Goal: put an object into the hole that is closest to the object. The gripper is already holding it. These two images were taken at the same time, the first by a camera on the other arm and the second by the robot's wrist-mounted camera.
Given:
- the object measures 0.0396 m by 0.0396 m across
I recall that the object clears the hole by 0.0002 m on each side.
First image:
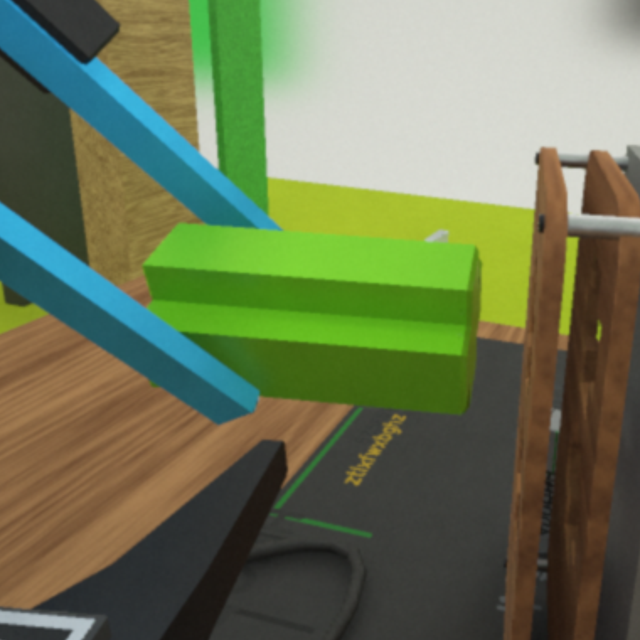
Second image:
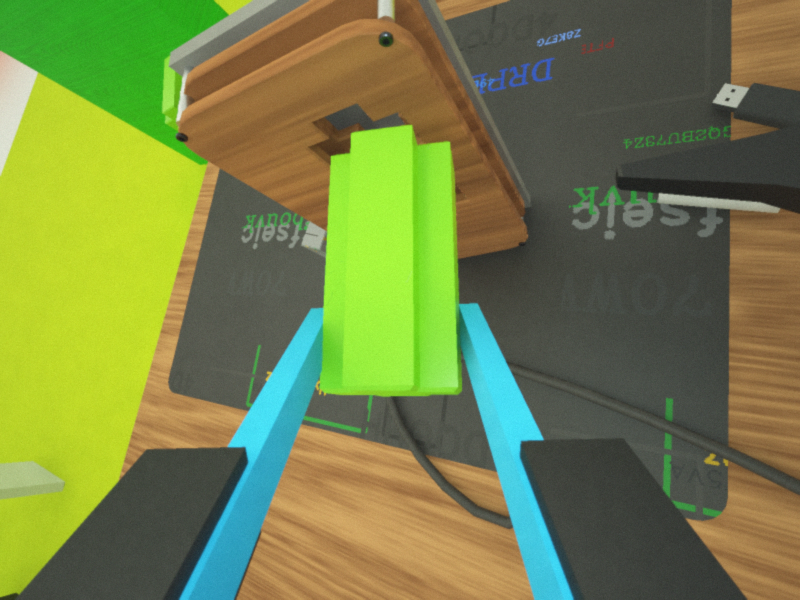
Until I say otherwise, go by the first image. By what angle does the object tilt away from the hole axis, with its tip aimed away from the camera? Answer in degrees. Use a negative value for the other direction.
-1.0

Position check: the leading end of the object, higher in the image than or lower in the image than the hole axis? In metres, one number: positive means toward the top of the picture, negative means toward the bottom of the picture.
-0.0018

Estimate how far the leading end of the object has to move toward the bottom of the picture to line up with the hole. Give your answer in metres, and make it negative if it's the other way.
-0.0018

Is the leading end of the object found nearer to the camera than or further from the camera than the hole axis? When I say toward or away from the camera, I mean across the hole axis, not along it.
nearer

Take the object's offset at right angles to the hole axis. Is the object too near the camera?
Yes

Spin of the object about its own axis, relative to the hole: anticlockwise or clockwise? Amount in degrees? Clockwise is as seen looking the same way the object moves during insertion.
16.7° clockwise

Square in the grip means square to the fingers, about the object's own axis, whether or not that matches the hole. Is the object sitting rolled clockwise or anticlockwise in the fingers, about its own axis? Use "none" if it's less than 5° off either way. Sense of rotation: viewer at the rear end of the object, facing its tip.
anticlockwise
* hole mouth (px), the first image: (530, 328)
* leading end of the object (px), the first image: (474, 331)
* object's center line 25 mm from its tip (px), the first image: (376, 323)
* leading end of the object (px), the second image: (395, 162)
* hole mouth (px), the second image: (365, 146)
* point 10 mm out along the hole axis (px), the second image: (364, 169)
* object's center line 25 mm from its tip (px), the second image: (394, 228)
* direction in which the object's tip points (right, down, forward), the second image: [0.00, -0.97, 0.26]
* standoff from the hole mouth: 0.0146 m
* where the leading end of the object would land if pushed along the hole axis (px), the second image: (394, 126)
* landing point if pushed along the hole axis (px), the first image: (532, 335)
